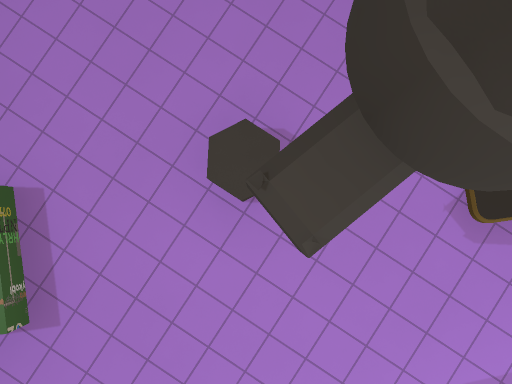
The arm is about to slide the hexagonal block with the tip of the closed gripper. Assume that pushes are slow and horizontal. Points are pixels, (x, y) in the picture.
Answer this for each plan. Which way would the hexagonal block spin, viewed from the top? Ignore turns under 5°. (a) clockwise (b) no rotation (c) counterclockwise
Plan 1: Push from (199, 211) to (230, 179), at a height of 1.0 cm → b
